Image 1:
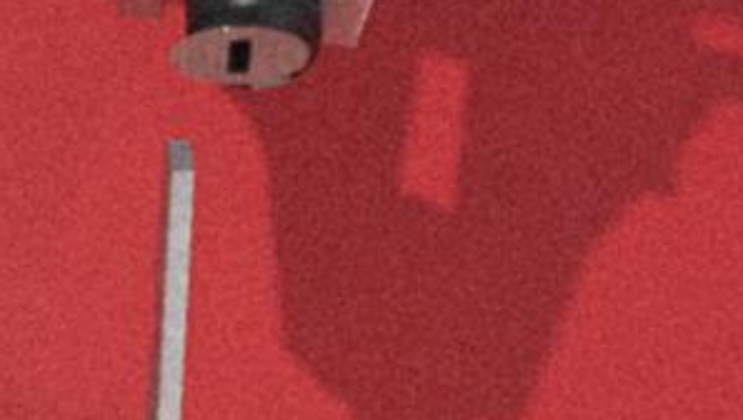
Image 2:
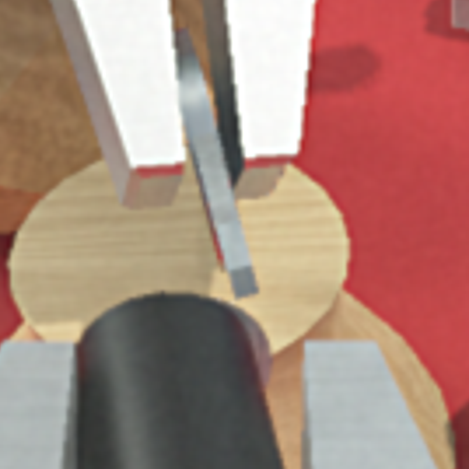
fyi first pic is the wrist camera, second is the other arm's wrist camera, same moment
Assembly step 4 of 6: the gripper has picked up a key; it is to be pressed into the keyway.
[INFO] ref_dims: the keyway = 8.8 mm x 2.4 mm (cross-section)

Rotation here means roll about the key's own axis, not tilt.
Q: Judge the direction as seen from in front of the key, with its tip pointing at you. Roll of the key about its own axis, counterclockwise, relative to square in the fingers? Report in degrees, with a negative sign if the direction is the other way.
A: 11
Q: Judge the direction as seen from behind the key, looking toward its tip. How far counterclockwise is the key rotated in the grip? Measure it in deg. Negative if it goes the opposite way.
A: -11
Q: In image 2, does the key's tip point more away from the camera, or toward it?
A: toward
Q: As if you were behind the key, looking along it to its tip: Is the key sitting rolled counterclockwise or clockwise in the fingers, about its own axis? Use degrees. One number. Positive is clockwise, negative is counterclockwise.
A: 11
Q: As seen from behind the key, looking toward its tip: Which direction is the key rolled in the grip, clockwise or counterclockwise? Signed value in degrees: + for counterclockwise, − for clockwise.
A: -11
